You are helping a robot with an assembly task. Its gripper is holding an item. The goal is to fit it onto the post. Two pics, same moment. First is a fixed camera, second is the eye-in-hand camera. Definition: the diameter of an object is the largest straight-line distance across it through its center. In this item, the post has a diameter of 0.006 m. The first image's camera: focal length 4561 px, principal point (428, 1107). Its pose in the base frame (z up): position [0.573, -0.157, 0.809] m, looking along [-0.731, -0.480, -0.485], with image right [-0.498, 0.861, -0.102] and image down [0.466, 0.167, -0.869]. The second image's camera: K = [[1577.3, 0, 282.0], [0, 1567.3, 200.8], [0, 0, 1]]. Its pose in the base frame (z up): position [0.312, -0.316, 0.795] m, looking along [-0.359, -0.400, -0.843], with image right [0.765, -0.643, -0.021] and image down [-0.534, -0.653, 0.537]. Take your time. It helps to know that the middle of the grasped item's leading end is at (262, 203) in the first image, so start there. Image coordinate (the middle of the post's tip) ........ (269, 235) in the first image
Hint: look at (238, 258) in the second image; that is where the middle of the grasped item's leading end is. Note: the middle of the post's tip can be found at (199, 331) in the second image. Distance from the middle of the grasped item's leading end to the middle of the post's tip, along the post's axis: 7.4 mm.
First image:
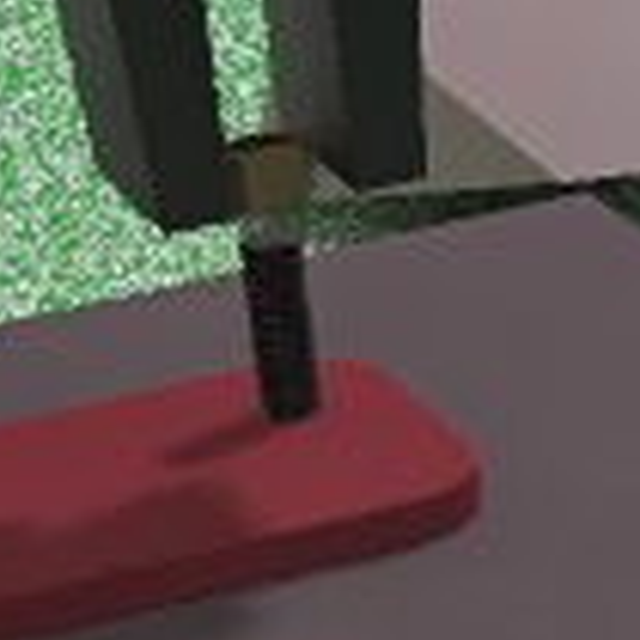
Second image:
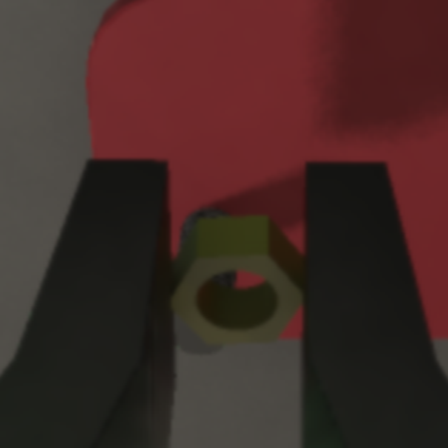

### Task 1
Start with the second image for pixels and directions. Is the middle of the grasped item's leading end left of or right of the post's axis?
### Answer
right
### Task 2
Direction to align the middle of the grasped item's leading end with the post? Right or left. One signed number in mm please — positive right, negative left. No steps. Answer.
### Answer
-2.7
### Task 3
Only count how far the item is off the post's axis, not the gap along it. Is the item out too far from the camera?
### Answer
No
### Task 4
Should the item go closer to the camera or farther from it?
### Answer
Farther
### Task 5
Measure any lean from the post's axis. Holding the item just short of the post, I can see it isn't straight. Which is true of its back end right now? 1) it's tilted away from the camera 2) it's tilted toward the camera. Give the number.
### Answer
1
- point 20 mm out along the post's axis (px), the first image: (242, 13)
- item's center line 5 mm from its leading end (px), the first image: (251, 145)
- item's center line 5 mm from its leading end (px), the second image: (236, 300)
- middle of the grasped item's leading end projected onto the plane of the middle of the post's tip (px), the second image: (242, 209)
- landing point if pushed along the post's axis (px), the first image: (272, 286)
